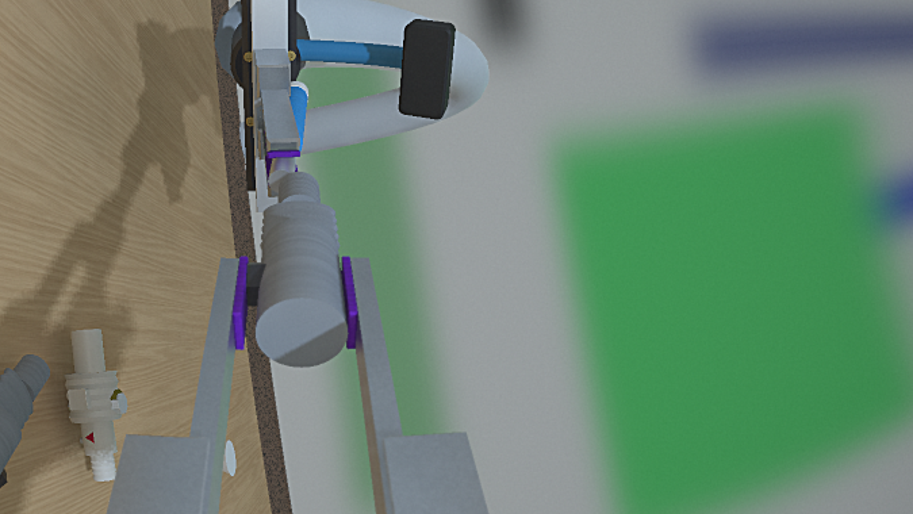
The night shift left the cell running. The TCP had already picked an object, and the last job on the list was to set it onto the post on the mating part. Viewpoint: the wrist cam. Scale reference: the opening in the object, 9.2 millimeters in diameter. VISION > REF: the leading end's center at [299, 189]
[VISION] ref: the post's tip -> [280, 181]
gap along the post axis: 0.0005 m
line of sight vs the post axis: 26°

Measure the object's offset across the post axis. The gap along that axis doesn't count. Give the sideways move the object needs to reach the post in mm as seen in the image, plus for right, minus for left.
-6.3 mm

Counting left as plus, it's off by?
-6.3 mm

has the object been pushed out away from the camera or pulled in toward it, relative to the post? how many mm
pushed out away from the camera, 1.8 mm

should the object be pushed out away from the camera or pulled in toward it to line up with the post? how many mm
pulled in toward the camera, 1.8 mm
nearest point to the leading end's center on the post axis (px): [280, 182]
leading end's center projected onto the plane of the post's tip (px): [299, 189]
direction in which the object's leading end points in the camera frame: [-0.03, -0.47, 0.88]
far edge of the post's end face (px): [279, 193]
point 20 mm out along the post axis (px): [276, 210]

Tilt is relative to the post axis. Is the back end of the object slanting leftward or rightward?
It slants rightward.
